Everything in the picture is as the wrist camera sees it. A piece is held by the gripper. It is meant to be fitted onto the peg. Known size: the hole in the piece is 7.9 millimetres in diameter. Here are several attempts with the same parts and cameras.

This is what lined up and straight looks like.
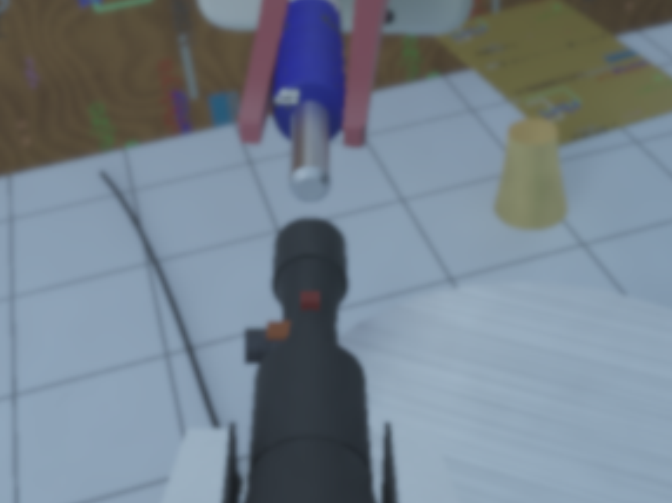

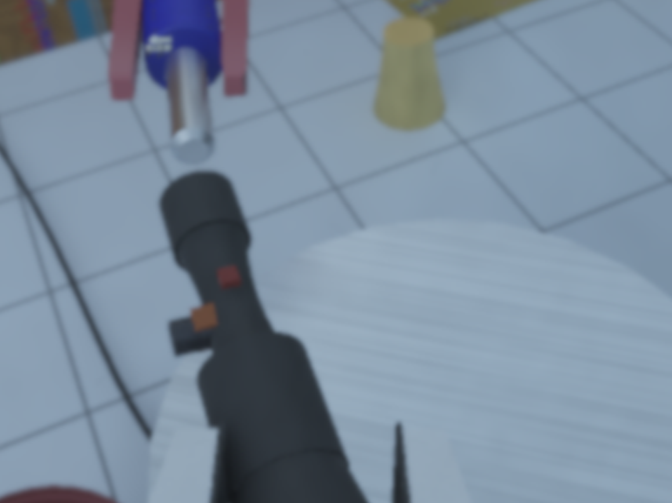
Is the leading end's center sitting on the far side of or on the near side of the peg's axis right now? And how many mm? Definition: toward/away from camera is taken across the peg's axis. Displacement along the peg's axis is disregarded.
1.7 mm to the near side
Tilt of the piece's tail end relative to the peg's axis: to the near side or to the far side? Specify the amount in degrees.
8 deg to the far side
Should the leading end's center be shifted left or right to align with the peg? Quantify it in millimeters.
0.2 mm right
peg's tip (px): x=193, y=151

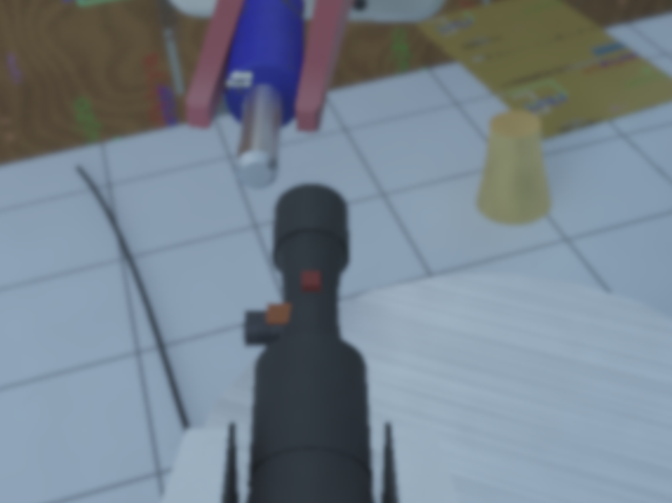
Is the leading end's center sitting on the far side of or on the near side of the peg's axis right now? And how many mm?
0.8 mm to the near side
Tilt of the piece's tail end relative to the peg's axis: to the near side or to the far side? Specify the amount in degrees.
9 deg to the far side
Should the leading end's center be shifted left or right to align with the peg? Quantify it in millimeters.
9.2 mm left
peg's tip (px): x=256, y=174

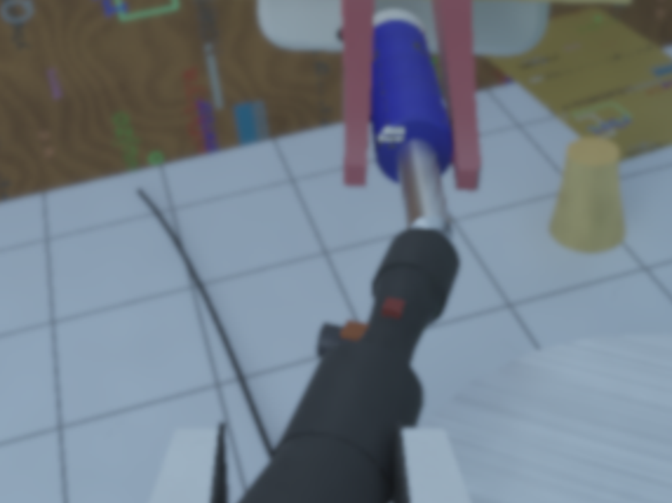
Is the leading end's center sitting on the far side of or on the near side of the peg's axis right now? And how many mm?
0.4 mm to the near side
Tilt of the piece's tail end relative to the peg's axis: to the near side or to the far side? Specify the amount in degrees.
5 deg to the near side
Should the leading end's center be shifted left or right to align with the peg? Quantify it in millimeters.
1.7 mm right
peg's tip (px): x=431, y=239

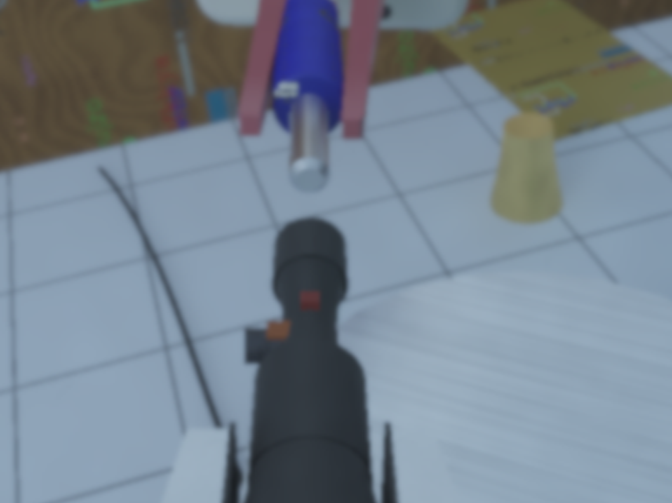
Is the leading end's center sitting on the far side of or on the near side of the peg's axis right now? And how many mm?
0.1 mm to the near side
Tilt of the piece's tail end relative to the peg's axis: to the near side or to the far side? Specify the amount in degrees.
0 deg
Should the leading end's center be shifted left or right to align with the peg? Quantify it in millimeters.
0.0 mm
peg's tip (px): x=309, y=179

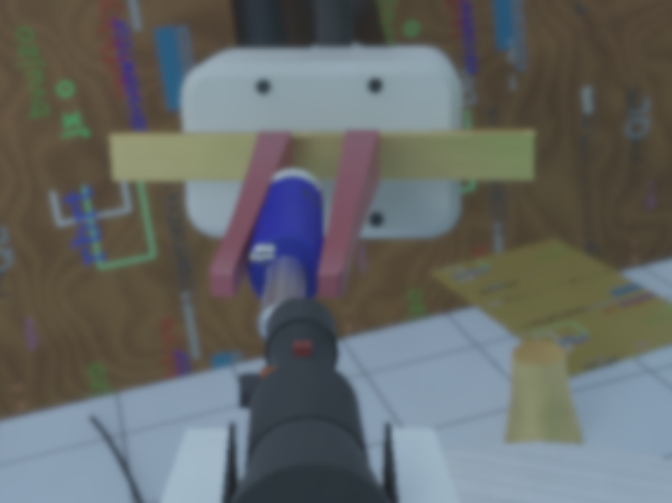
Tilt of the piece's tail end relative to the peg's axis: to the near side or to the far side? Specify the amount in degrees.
2 deg to the near side
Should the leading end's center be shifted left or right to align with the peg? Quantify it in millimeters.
3.3 mm left
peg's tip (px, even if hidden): x=281, y=327

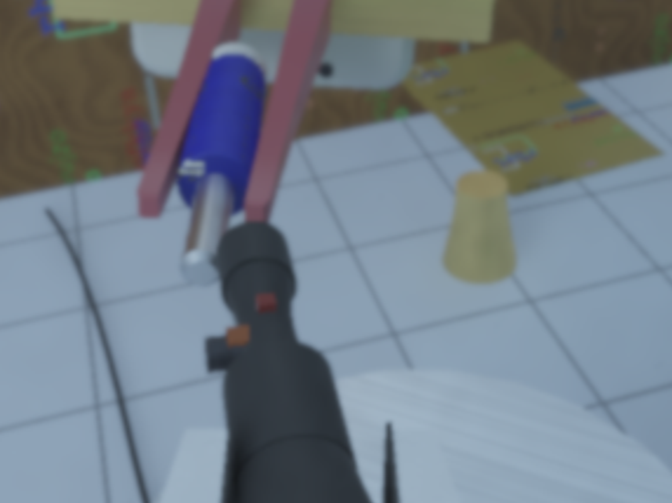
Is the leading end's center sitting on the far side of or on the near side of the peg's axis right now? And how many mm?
8.8 mm to the near side
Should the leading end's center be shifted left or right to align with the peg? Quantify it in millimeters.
7.9 mm left
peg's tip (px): x=201, y=273

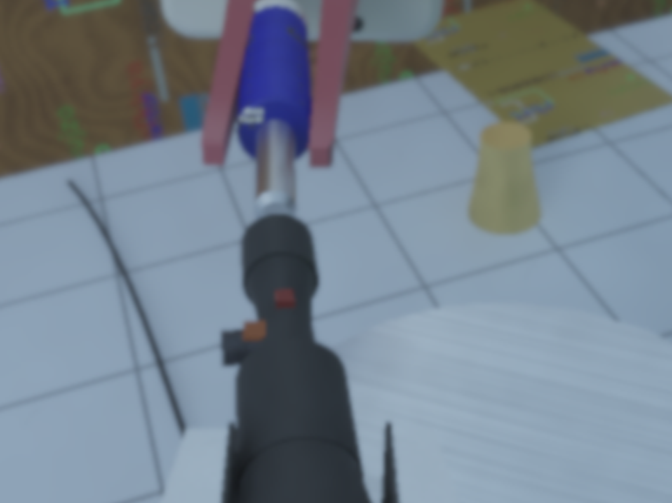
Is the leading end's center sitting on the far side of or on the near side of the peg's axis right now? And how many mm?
1.5 mm to the near side
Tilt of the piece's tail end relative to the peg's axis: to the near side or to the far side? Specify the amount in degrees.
1 deg to the far side
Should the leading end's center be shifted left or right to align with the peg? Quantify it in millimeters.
0.3 mm left
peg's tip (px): x=275, y=213
